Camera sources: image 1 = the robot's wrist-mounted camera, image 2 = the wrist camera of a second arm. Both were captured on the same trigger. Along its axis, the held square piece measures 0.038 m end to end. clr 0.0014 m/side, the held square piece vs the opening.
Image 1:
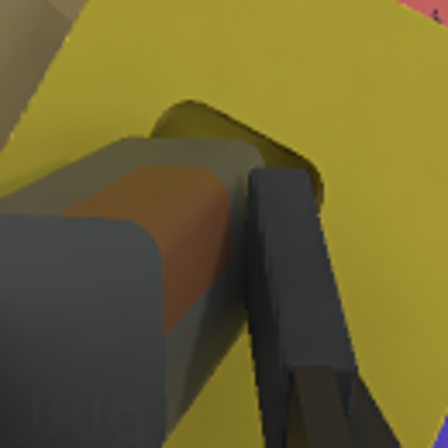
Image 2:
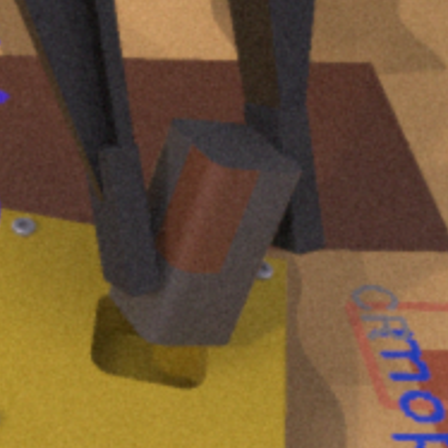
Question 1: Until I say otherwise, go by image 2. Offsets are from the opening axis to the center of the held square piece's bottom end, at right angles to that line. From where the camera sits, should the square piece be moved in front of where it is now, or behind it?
in front
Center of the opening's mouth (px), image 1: (212, 213)
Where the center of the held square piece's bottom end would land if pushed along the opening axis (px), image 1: (186, 221)
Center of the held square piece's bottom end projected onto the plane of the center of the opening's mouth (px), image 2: (163, 332)
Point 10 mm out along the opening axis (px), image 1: (211, 216)
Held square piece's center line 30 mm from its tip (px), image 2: (220, 183)

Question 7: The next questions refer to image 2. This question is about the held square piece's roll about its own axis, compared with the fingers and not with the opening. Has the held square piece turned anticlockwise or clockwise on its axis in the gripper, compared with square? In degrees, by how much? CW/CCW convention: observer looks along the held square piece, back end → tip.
Anticlockwise, 3 deg

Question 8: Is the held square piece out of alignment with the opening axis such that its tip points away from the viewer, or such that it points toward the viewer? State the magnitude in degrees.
Toward, 18 deg

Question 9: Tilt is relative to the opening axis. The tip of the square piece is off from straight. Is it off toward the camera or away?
toward

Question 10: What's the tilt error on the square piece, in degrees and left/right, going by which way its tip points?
5° left

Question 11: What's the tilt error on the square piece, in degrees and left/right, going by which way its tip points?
5° left
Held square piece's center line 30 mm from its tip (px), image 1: (88, 304)
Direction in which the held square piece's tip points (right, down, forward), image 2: [-0.23, 0.86, 0.46]
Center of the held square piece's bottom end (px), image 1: (184, 223)
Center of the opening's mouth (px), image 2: (150, 339)
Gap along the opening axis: 5 mm
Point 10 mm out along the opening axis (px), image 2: (160, 304)
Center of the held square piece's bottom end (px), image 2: (168, 316)

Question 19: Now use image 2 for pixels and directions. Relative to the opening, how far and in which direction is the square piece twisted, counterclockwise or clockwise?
It's twisted 28° counterclockwise.

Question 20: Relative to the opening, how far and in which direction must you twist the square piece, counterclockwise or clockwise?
Twist it 28° clockwise.

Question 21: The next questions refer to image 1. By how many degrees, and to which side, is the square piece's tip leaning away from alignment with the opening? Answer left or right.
14 degrees, right
